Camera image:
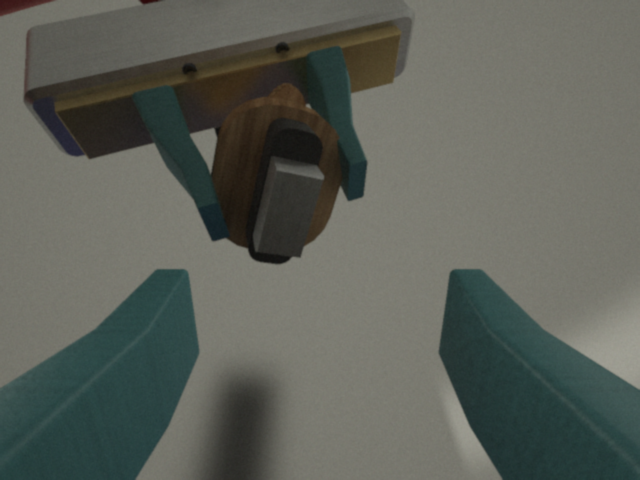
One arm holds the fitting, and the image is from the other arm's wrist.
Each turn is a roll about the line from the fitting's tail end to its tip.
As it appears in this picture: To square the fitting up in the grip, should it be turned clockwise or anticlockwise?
Anticlockwise
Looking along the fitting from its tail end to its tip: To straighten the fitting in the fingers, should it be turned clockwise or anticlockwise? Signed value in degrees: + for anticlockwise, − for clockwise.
-26
